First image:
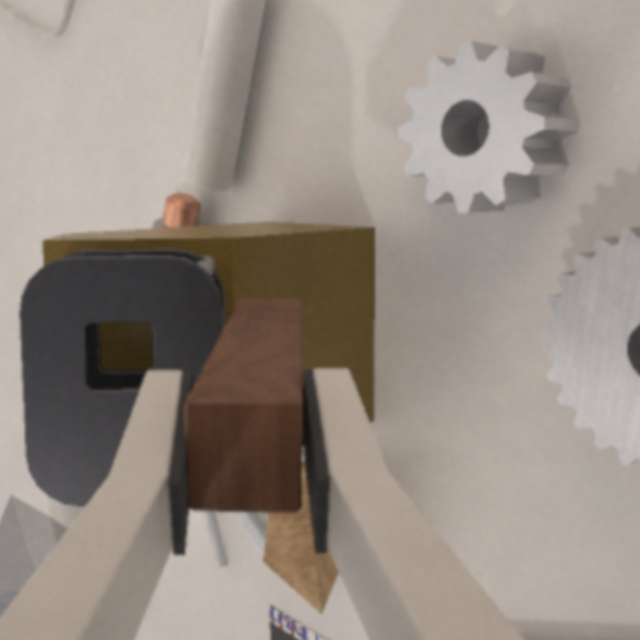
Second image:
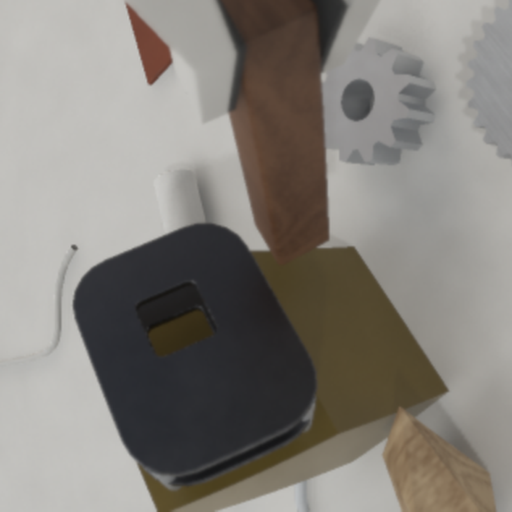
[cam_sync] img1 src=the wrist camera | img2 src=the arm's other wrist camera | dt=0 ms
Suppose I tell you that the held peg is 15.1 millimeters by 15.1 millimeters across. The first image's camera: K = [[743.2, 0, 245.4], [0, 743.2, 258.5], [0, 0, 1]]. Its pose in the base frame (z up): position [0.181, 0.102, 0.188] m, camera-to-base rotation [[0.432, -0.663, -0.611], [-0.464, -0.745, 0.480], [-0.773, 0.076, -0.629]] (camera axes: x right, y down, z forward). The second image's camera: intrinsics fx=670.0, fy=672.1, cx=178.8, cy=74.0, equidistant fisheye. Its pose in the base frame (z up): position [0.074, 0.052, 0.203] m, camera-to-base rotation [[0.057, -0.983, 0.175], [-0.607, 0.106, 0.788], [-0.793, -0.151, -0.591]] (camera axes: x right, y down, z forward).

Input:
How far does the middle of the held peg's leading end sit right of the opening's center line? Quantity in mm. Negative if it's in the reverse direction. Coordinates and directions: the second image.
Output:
32.5

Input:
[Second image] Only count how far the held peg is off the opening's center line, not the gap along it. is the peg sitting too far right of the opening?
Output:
yes

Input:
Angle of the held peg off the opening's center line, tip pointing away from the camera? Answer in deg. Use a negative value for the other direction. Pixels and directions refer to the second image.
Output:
1

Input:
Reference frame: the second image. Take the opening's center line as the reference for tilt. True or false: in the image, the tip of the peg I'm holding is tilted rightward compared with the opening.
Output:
True

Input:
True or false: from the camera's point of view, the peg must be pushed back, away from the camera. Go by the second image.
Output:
False
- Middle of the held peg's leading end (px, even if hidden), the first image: (270, 330)
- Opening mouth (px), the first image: (119, 356)
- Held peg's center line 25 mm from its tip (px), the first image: (264, 355)
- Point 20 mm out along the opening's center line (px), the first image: (103, 378)
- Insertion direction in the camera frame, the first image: [0.00, -0.11, 0.99]
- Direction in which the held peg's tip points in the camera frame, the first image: [0.08, -0.11, 0.99]
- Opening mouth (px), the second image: (175, 317)
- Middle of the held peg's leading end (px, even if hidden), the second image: (292, 231)
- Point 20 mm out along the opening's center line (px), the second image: (163, 284)
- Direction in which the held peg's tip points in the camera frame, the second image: [0.20, 0.65, 0.73]
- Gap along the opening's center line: 4.0 mm
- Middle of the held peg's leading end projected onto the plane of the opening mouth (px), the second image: (291, 239)
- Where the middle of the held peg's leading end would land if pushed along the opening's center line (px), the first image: (269, 326)

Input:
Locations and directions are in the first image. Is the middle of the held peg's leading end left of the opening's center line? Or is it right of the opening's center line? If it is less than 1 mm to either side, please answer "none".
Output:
Right
